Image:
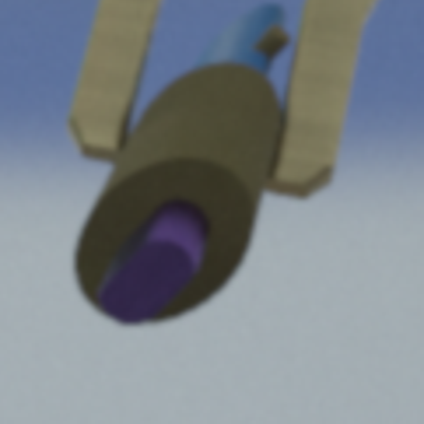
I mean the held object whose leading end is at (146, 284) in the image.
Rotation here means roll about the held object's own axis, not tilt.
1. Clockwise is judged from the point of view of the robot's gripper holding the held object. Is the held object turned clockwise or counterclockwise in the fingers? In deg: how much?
Counterclockwise, 30°
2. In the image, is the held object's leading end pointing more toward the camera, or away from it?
Toward
